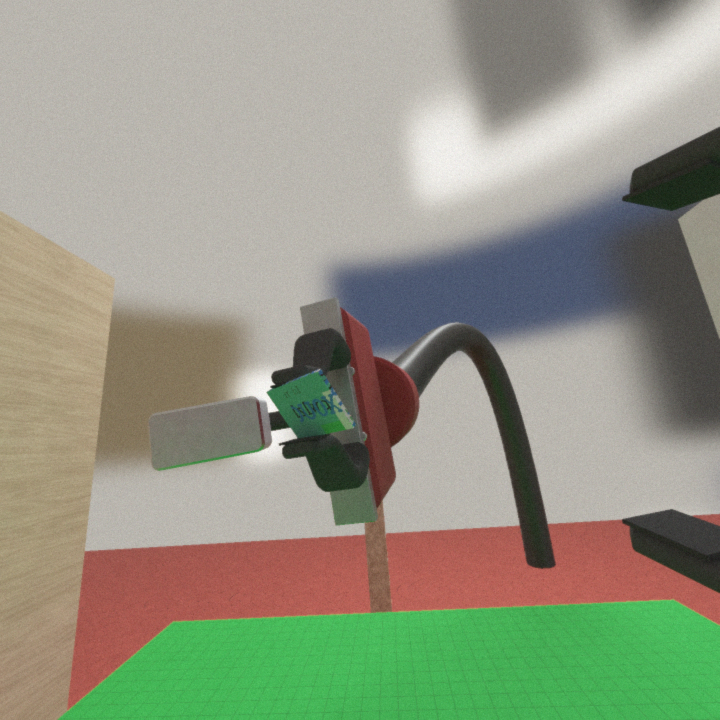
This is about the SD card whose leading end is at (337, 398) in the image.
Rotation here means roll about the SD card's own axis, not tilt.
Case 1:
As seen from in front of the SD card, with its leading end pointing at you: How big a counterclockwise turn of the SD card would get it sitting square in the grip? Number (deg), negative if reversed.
-29

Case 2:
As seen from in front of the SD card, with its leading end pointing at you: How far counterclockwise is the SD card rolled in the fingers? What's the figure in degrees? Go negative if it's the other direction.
29

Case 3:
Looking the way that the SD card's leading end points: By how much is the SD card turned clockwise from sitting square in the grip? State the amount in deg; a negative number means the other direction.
29
